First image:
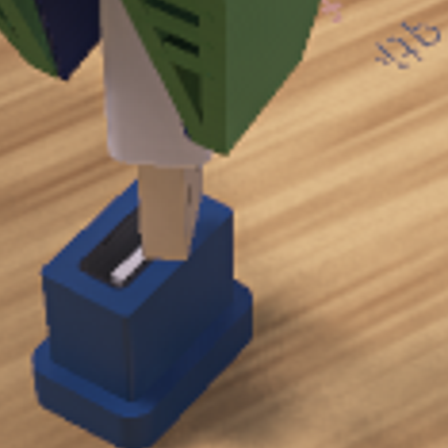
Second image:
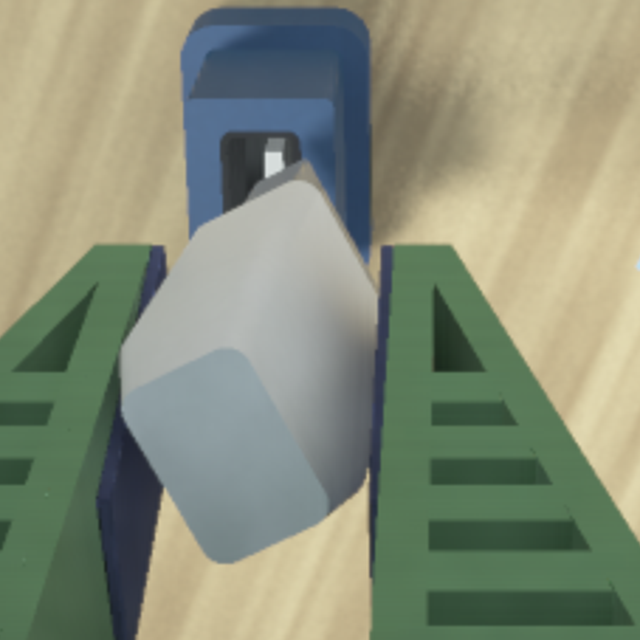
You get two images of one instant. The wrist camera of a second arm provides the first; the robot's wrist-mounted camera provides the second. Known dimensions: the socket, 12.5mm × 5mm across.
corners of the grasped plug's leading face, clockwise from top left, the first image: [159, 185], [203, 188], [187, 262], [141, 259]
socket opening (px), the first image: [138, 240]
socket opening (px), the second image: [262, 214]
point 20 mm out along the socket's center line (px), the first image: [128, 89]
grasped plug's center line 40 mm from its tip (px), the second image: [227, 453]
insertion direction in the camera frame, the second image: [0.00, -0.34, 0.94]
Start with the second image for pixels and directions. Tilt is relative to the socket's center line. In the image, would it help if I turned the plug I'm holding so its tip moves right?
No
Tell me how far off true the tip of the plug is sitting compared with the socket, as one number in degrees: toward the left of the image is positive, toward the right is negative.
-4°
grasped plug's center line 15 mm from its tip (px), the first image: [168, 98]
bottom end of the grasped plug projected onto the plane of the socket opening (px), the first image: [174, 259]
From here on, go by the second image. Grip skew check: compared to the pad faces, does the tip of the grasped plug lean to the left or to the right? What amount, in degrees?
right, 3°
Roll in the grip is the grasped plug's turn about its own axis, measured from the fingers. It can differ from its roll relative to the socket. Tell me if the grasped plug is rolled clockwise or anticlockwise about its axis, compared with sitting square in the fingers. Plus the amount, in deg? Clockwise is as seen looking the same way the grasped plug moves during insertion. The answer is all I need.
anticlockwise, 28°
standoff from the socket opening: 5.0 mm
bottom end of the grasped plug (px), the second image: [319, 239]
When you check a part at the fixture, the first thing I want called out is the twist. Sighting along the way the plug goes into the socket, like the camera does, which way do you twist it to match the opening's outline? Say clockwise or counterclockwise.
clockwise
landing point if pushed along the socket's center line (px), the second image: [323, 215]
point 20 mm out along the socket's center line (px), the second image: [235, 322]
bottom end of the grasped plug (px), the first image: [173, 223]
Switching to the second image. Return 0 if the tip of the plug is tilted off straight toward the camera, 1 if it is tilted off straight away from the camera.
1
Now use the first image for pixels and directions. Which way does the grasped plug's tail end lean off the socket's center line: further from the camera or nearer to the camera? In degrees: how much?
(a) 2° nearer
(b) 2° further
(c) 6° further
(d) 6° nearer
c
